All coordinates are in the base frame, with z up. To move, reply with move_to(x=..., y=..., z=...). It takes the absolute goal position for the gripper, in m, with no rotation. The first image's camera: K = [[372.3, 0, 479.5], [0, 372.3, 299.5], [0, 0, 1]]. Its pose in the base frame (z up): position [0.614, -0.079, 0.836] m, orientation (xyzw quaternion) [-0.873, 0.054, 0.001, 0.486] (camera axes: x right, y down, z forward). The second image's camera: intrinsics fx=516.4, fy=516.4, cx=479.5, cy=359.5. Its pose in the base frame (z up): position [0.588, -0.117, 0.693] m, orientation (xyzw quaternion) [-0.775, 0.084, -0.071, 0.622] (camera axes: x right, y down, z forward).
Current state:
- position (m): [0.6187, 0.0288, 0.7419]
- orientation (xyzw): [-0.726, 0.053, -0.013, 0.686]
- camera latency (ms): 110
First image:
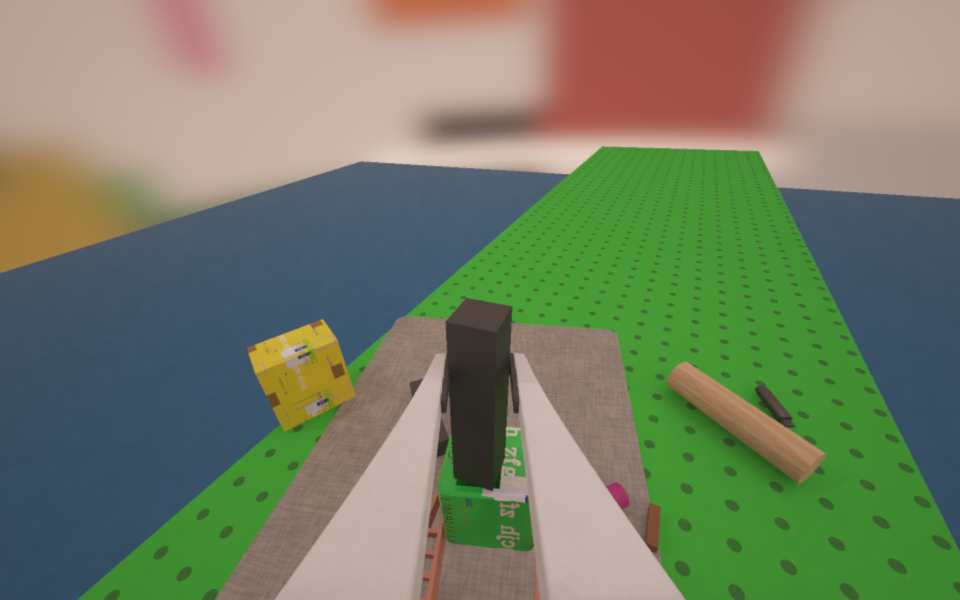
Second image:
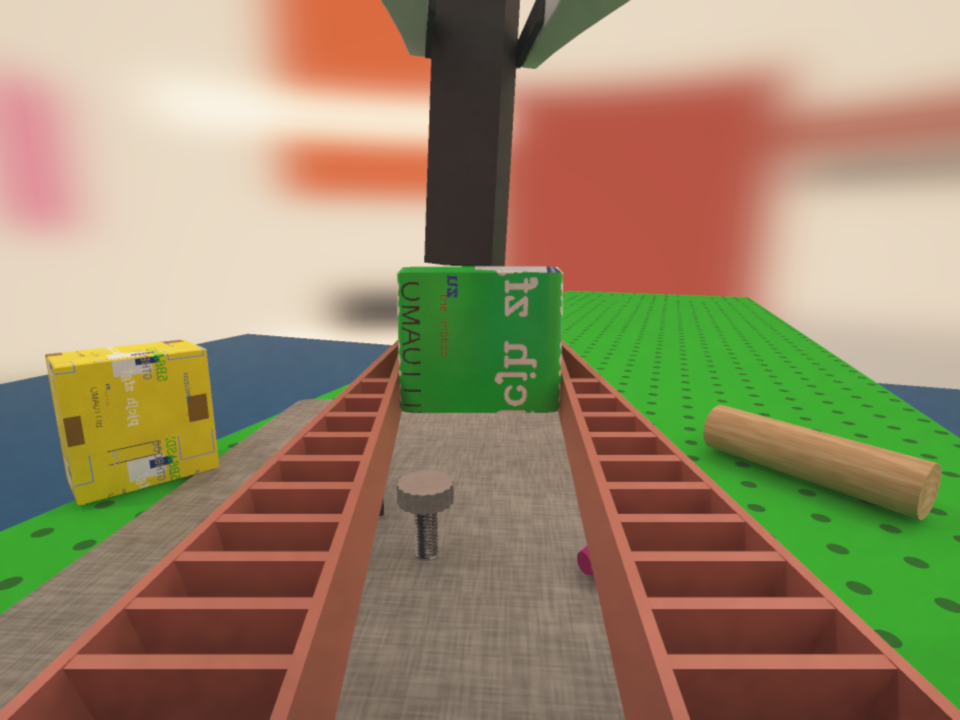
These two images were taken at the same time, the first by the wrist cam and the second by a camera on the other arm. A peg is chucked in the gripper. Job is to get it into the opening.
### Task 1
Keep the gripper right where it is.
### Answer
move_to(x=0.6187, y=0.0288, z=0.7419)
